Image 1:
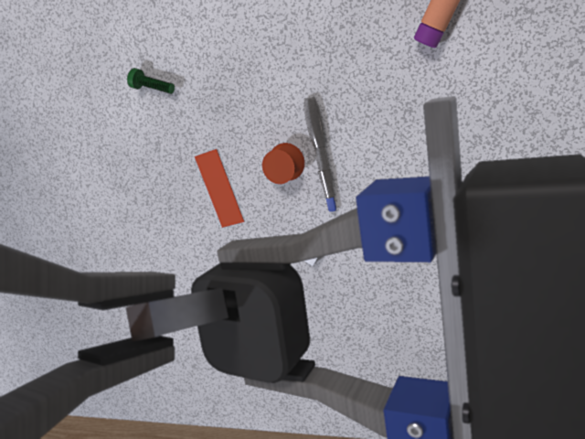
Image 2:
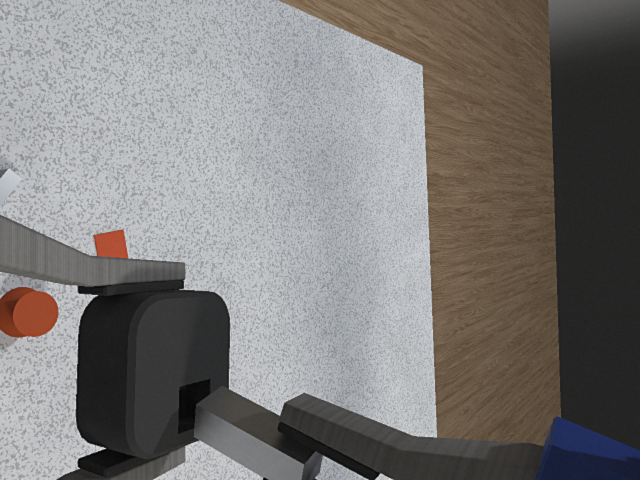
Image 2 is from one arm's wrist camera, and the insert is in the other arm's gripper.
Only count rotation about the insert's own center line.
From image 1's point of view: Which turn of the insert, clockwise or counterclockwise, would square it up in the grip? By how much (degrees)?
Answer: clockwise, 16 degrees
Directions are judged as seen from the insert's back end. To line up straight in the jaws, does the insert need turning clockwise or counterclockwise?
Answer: clockwise
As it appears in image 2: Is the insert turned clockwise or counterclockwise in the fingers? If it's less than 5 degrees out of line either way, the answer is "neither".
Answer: counterclockwise
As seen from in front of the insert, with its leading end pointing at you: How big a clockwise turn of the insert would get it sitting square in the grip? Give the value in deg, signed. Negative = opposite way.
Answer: -16
